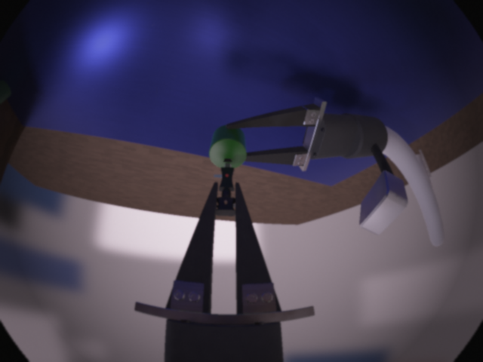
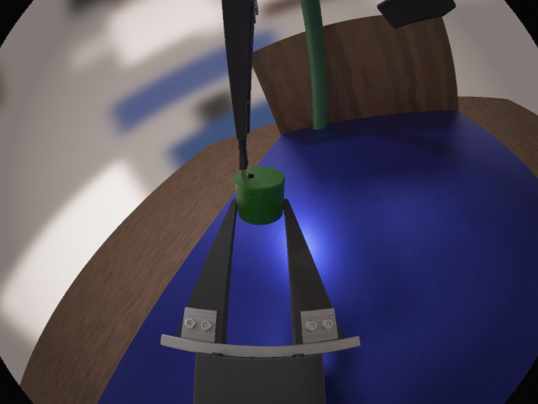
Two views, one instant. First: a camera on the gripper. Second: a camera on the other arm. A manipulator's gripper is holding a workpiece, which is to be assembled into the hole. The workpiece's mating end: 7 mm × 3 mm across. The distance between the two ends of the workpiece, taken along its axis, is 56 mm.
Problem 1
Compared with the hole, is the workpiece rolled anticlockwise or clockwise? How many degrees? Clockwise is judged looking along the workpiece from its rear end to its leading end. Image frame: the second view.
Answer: Unclear from this view: somewhere between 13° clockwise and 18° anticlockwise. A closer look or another angle would help.
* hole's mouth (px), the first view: (227, 160)
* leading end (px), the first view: (227, 164)
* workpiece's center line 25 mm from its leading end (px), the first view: (226, 182)
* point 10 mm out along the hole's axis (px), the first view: (227, 167)
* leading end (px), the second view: (244, 176)
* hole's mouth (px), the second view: (251, 176)
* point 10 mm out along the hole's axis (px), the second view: (250, 162)
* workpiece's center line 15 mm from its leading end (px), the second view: (243, 155)
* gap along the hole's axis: 0.2 mm
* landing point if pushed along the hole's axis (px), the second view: (244, 176)
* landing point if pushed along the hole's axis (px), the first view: (227, 164)
